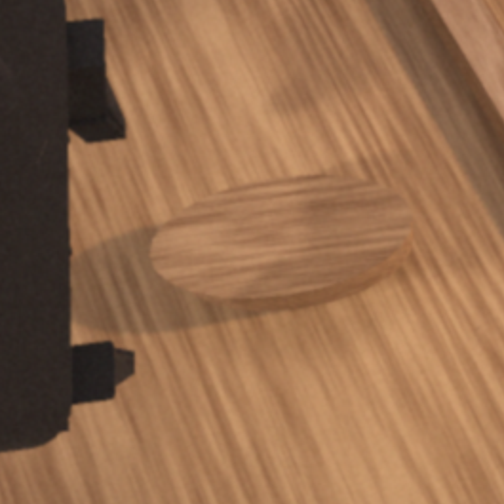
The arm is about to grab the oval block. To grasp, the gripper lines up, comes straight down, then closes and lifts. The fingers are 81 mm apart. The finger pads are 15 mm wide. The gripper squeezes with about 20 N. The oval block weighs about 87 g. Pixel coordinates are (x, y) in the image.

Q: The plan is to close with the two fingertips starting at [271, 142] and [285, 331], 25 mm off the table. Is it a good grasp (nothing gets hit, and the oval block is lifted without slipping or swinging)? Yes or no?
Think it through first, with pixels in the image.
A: Way in: clear.
The fingers overlap it by 12 mm from their tips.
Width at the pads: 47 mm
Once gripped, the pads press on it head-on.
Weight: about 87 g
Center of mass: [290, 245], 3 mm horizontally from the middle of where it's gripped
The pads can hold that.
Answer: Yes
